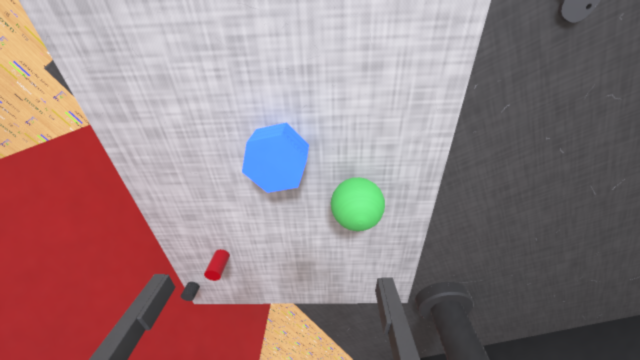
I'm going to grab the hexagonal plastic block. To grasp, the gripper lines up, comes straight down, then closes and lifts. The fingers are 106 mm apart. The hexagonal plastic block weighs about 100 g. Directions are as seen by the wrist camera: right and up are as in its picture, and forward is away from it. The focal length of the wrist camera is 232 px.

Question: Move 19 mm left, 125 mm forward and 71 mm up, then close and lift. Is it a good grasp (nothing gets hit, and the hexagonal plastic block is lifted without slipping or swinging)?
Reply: Yes
